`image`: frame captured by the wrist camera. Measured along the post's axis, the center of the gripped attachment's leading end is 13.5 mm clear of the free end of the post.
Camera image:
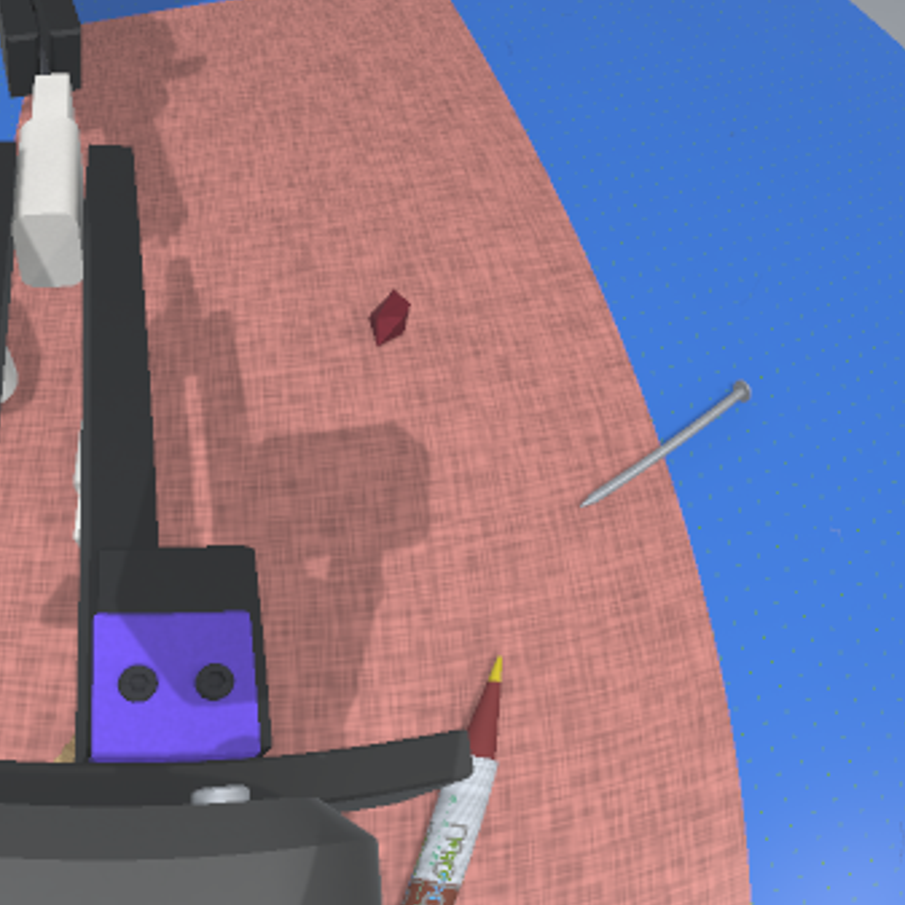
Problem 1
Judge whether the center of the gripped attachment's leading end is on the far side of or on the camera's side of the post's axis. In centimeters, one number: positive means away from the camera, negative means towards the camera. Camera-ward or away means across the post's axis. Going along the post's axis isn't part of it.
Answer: -0.12
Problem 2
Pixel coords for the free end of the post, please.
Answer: (45, 77)
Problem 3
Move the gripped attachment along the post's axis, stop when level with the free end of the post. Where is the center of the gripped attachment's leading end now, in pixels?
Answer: (50, 72)
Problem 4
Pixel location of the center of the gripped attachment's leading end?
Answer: (55, 98)
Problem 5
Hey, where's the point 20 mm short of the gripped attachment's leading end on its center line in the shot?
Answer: (52, 156)
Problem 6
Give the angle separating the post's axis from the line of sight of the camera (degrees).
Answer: 26
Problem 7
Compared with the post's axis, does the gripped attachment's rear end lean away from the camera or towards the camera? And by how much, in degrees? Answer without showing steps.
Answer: 6° away
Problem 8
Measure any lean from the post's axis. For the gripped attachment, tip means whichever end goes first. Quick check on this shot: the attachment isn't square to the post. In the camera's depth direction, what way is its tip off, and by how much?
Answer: Toward the camera, 6°
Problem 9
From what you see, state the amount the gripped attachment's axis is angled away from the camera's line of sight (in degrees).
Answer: 34
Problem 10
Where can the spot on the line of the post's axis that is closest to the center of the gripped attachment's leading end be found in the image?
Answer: (50, 104)
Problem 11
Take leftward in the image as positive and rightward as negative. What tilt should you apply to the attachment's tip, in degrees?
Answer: 7°
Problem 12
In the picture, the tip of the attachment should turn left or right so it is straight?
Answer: left
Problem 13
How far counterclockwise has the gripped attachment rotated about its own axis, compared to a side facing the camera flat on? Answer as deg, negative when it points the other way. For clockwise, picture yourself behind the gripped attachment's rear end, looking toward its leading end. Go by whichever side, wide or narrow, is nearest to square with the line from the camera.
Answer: +8
